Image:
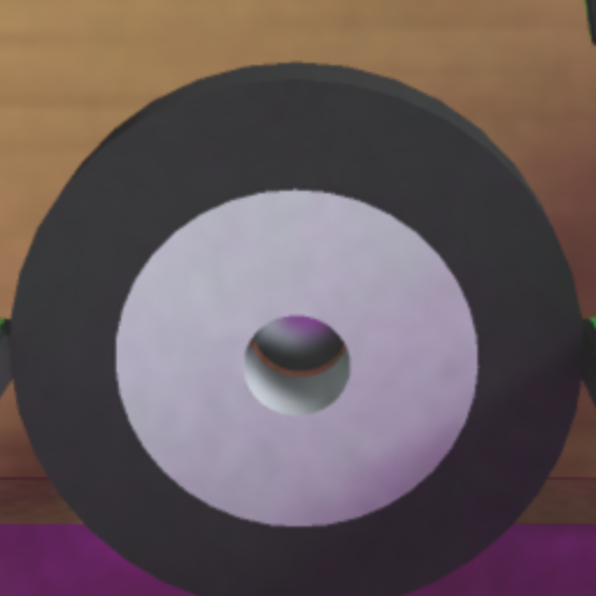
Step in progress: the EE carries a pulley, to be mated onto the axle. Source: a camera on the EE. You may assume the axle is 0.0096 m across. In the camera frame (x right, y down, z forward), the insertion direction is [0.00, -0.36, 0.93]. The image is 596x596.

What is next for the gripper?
It's lined up and straight, so guide it straight on.
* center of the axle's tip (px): (299, 326)
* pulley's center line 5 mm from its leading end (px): (298, 349)
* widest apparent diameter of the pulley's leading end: 536 px
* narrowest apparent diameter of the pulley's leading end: 501 px
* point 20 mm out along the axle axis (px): (293, 408)
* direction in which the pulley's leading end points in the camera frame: [0.00, -0.36, 0.93]
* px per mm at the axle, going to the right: 10.2
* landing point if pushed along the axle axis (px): (299, 325)
